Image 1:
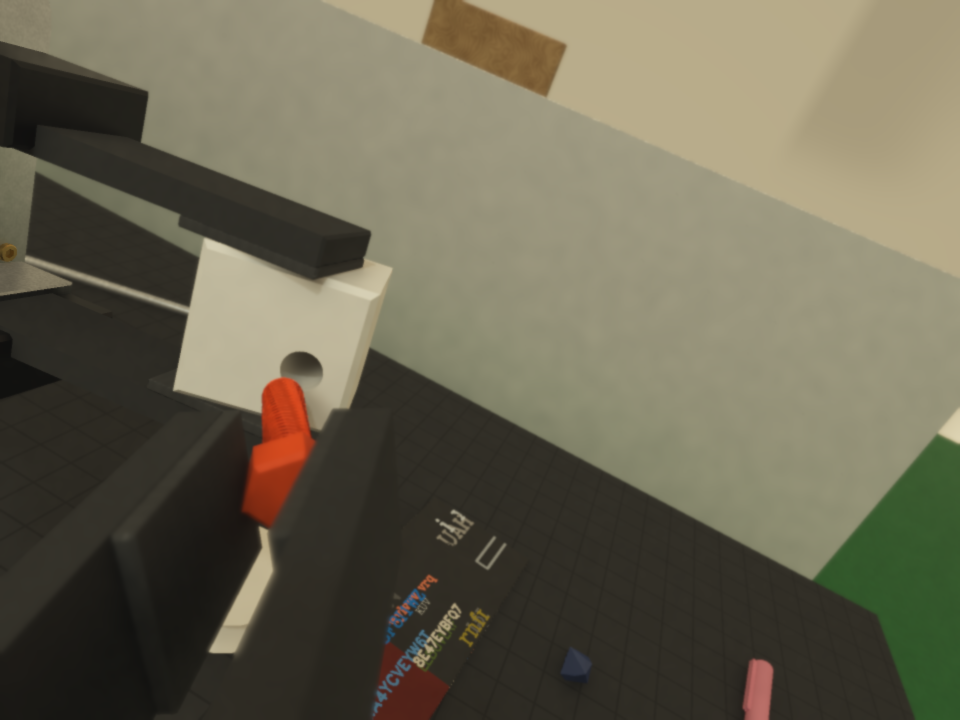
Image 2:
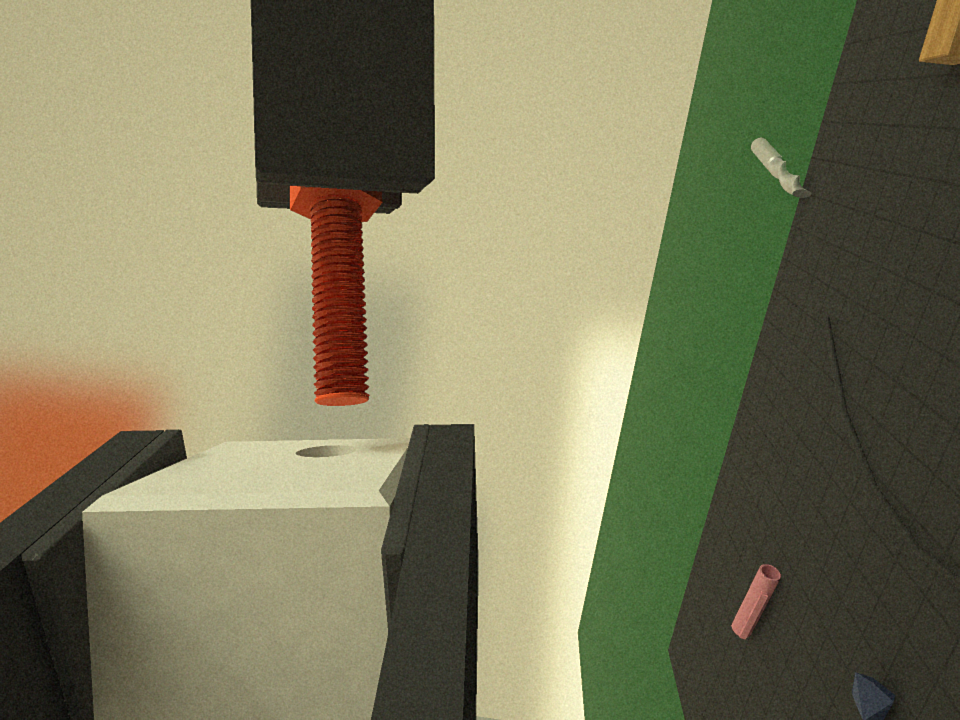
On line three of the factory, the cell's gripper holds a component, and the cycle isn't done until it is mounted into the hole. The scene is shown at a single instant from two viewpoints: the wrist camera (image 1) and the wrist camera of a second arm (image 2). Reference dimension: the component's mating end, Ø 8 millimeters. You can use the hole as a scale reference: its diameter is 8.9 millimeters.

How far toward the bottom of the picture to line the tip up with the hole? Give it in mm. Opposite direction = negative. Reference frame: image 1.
-2
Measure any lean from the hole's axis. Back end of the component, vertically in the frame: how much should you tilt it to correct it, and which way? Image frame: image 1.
1.8°, up
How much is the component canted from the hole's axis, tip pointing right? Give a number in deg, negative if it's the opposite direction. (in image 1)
-16.3
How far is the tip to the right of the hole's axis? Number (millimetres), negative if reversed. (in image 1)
-2
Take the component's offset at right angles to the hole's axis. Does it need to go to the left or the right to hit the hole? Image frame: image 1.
right
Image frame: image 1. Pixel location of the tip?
[282, 395]
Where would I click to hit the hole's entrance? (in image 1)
[301, 371]
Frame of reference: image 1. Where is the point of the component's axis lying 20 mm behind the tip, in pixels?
[287, 441]
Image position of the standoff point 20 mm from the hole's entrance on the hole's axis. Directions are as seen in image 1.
[275, 410]
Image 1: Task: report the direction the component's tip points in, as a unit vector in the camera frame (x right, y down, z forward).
[-0.32, -0.34, 0.89]
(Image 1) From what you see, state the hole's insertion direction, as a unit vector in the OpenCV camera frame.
[-0.04, -0.33, 0.94]
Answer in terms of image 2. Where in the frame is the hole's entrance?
[326, 450]
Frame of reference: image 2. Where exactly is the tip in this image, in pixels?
[342, 401]
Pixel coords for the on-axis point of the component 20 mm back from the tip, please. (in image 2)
[338, 271]
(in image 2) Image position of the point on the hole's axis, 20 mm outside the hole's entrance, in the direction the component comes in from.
[322, 314]
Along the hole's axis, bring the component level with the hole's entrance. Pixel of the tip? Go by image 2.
[344, 452]
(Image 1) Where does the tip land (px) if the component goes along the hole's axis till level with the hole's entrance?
[291, 381]
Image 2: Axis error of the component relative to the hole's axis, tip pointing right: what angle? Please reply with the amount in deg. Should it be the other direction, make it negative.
-0.4
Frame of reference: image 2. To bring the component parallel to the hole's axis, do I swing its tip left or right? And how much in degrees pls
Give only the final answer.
0.4 degrees right
